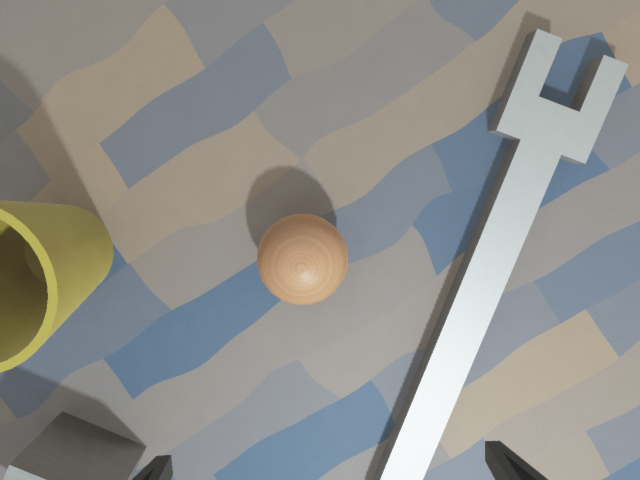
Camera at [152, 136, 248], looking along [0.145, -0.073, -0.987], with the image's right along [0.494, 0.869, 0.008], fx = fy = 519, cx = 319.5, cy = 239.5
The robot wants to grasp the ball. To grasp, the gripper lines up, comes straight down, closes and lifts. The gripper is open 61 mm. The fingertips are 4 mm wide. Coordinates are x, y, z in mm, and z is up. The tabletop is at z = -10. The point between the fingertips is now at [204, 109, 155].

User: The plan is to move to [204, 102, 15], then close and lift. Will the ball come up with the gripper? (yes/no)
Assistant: no

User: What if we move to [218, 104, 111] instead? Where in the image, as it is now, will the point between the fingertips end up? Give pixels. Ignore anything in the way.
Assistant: [333, 417]

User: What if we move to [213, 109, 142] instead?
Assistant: [348, 459]
